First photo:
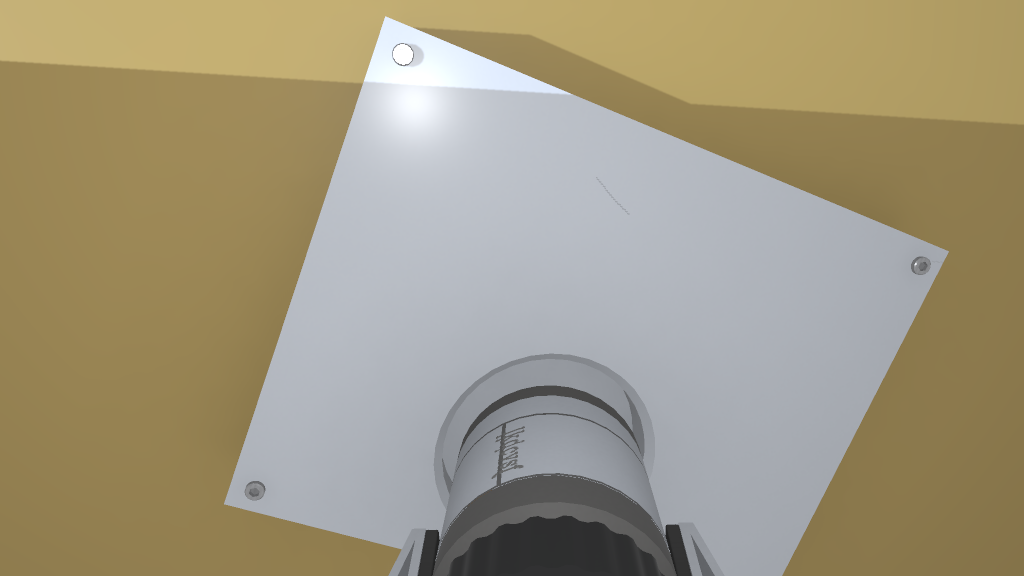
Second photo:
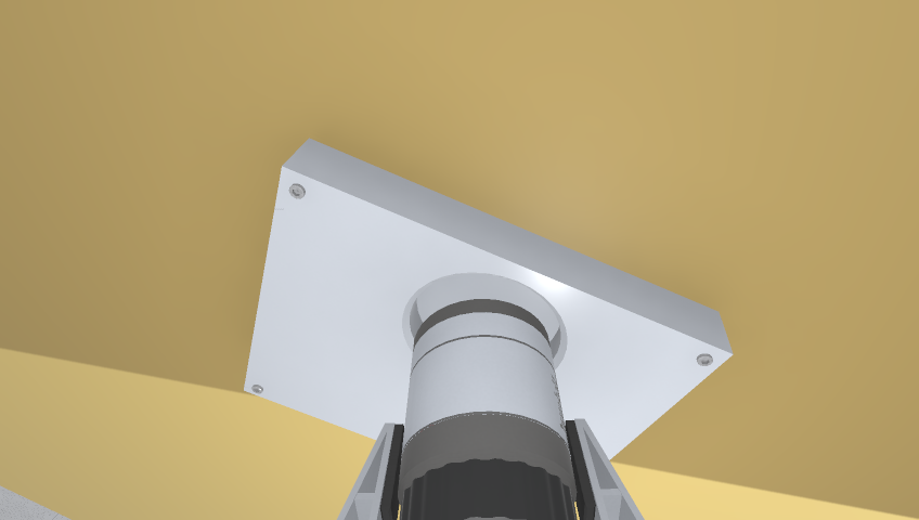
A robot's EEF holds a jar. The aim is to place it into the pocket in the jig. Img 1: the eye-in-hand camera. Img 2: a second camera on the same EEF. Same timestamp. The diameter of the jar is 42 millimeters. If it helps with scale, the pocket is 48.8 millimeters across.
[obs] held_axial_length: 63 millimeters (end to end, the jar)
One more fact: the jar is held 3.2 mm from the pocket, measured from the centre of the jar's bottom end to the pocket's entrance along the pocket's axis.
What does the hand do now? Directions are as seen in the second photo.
Tilt the jar's rear end 9° left, pivoting on its leading end. Then slide it straight in.
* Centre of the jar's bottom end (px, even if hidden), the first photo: [549, 466]
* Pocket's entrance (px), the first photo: [546, 459]
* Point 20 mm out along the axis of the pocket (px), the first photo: [563, 506]
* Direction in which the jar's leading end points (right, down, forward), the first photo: [0.03, -0.26, 0.96]
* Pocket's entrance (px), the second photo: [482, 337]
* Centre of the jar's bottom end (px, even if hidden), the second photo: [481, 344]
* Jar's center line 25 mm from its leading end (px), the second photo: [483, 412]
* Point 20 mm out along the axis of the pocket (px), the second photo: [473, 387]
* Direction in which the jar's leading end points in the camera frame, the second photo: [0.01, -0.59, 0.80]
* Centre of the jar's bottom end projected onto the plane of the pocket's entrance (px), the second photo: [482, 337]
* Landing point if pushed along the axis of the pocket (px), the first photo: [546, 459]
